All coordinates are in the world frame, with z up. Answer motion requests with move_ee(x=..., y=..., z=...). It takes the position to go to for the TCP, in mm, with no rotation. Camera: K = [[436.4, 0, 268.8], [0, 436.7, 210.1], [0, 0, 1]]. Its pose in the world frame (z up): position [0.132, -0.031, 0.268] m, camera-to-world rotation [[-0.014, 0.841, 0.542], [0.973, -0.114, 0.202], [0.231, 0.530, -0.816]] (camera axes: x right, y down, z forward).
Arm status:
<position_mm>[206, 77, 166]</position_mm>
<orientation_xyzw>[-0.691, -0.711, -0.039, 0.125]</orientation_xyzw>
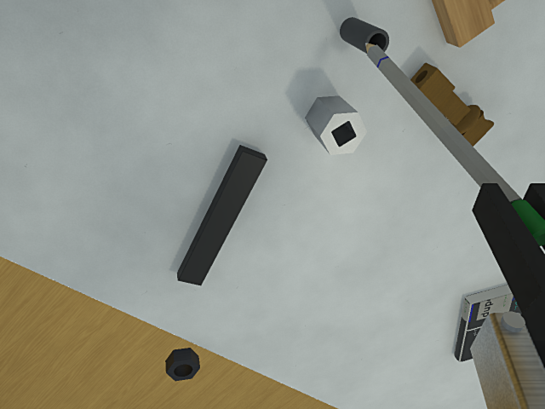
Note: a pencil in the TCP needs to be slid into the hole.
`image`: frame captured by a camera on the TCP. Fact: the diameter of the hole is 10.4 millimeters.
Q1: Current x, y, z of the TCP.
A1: [206, 77, 166]
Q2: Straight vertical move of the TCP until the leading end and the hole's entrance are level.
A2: move_ee(x=206, y=77, z=162)
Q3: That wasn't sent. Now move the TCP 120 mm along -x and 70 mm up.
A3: move_ee(x=86, y=77, z=236)
